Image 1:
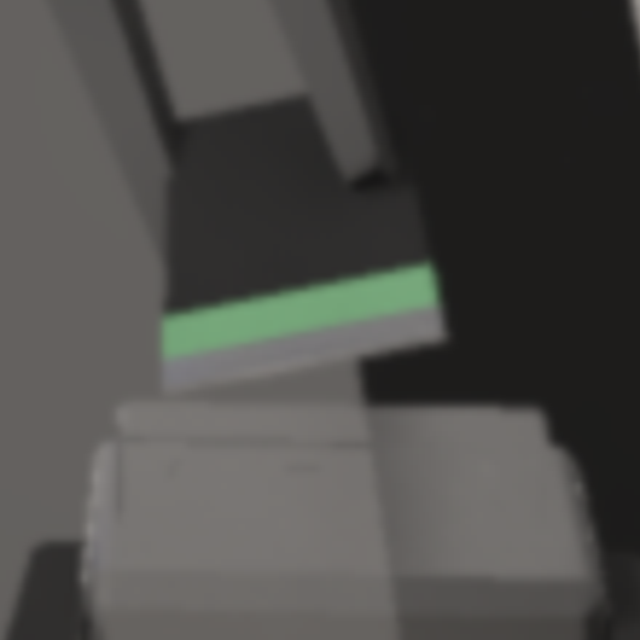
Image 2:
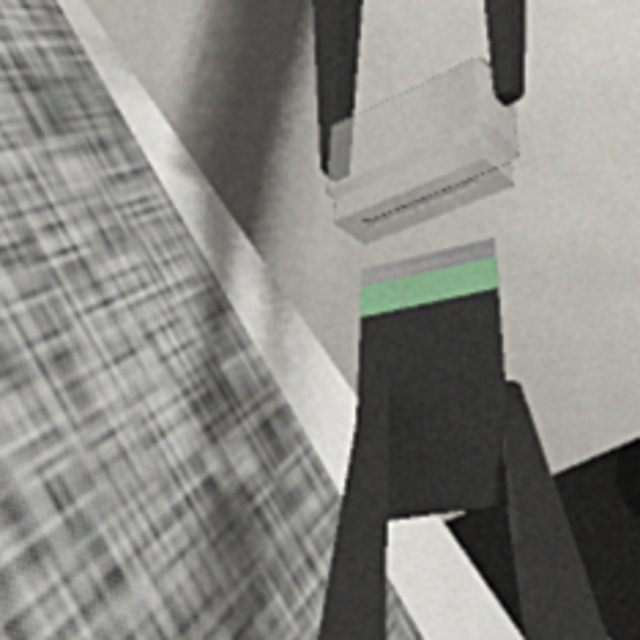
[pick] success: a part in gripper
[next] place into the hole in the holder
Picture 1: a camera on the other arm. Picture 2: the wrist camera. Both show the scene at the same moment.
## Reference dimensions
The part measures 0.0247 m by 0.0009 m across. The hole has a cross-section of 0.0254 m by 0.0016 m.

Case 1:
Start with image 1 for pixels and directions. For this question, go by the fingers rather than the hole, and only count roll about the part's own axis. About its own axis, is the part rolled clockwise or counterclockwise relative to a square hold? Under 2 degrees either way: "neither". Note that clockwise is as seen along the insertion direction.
counterclockwise

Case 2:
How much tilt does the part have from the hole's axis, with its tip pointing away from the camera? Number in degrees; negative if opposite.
+4

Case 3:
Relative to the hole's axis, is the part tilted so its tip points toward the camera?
no

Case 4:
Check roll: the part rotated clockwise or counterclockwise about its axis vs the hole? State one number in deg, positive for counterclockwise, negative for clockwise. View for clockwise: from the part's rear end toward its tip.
-14

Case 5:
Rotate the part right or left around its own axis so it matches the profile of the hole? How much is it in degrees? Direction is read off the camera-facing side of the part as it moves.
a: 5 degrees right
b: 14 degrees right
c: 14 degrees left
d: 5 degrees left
b

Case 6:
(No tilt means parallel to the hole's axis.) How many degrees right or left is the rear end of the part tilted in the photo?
2° left.

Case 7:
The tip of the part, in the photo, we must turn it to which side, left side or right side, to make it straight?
left

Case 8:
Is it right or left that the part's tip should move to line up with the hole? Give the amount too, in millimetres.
right, 2 mm

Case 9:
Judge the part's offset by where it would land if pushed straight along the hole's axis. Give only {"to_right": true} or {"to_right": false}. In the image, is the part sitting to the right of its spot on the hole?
{"to_right": false}

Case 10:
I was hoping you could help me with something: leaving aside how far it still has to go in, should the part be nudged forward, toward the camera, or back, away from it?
back
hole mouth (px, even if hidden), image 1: (330, 456)
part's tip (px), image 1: (303, 363)
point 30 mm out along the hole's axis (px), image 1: (318, 263)
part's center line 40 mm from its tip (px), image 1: (280, 126)
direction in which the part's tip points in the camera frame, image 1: [0.02, 0.50, -0.87]
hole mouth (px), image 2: (420, 204)
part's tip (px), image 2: (427, 254)
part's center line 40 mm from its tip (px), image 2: (430, 479)
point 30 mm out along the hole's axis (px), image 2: (422, 355)
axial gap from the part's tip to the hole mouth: 12 mm
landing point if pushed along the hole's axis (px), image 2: (426, 198)
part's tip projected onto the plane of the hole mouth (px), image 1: (307, 446)
